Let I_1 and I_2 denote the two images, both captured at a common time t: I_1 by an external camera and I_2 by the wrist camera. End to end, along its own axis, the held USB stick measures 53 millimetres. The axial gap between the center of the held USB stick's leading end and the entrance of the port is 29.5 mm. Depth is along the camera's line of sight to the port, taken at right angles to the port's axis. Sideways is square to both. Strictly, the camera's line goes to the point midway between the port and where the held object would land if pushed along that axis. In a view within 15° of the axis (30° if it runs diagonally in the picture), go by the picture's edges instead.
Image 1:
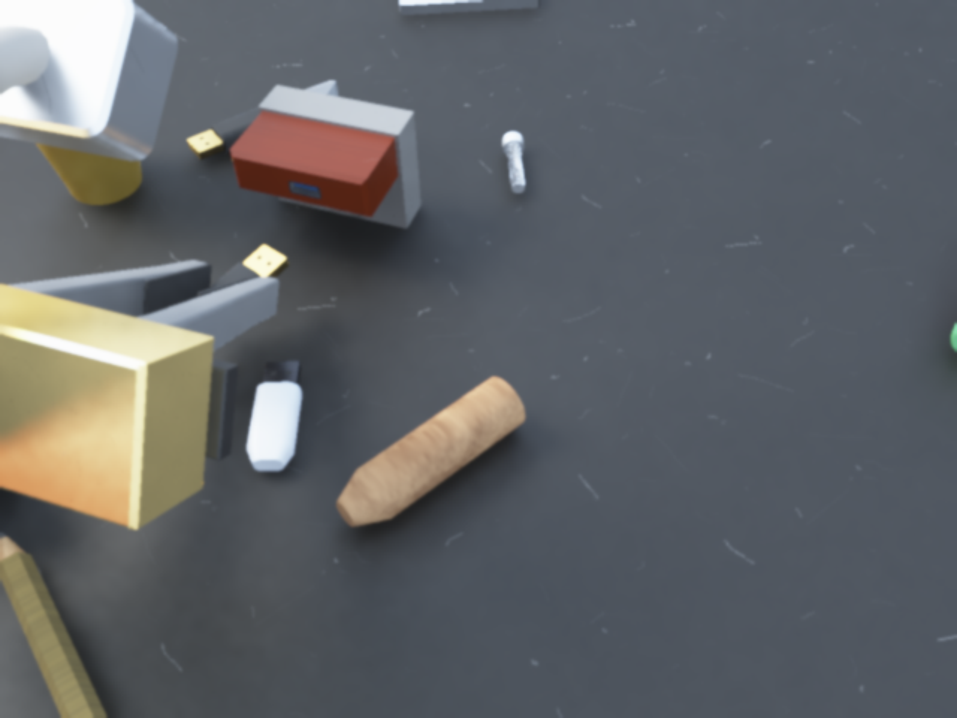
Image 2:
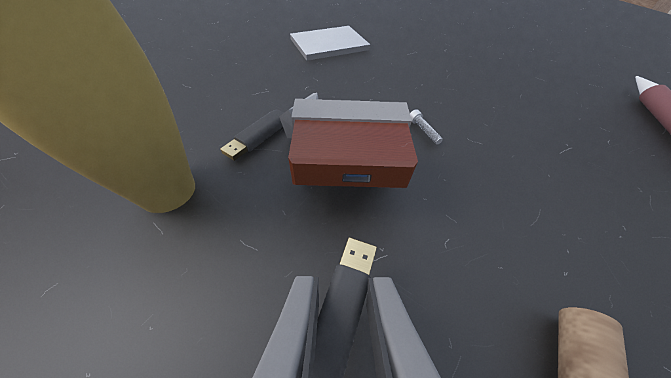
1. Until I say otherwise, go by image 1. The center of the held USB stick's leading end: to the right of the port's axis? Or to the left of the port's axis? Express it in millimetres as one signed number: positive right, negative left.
5.6

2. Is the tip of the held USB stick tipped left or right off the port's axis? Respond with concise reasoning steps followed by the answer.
Tip at (276, 254)
10 mm back along its center line: (257, 272)
If it were straight, that would be at (264, 272)
The difference has a component of 5.6 px left
At about 2.84 px/mm, that's 5.6 / 2.84 = 2.0 mm
Its back end leans asin(2.0 / 10) = 12° that way, so its tip points right
Final answer: Right

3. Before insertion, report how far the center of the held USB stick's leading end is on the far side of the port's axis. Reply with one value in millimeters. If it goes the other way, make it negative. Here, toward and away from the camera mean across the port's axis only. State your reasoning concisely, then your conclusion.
Image 1: tip at (276, 254), port at (304, 189)
Image 2: tip at (362, 243), port at (356, 178)
Let g be the gap along the axis, d the offset away from image 1's camera, and s the offset to the right in image 1
s ≈ 5.6 mm
In image 1 it looks 25.2 mm out along the axis: 0.75 g + 0.66 d - 0.01 s = 25.2
In image 2 it looks 0.9 mm across the axis (right is positive): -0.67 d + 0.74 s = 0.9
Solving: g = 29.4 mm, d = 4.8 mm
Final answer: 4.8

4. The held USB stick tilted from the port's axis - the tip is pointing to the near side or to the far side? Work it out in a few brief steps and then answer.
Tip at (276, 254)
10 mm back along its center line: (257, 272)
If it were straight, that would be at (264, 272)
The difference has a component of 4.8 px to the far side
At about 1.64 px/mm, that's 4.8 / 1.64 = 2.9 mm
Its back end leans asin(2.9 / 10) = 17° that way, so its tip points to the near side
Final answer: Near side
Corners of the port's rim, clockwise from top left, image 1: (289, 181), (318, 188), (320, 198), (291, 191)
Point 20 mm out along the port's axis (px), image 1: (280, 222)
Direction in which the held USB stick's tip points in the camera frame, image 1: [0.62, -0.67, 0.41]
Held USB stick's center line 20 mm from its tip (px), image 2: (347, 291)
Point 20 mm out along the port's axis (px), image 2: (358, 214)
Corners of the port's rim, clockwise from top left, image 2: (343, 174), (370, 175), (369, 181), (343, 181)
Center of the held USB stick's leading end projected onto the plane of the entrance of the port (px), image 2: (359, 187)
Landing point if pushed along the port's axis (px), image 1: (312, 205)
